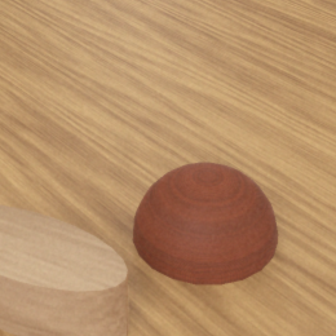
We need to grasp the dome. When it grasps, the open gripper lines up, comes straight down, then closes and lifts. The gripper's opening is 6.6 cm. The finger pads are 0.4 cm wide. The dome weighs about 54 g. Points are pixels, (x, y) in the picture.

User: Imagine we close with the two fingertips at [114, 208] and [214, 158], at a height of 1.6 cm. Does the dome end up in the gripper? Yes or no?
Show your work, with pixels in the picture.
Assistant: Way in: clear.
The fingers overlap it by 0.8 cm from their tips.
They only catch its edge, so the first finger pushes it aside.
Answer: No
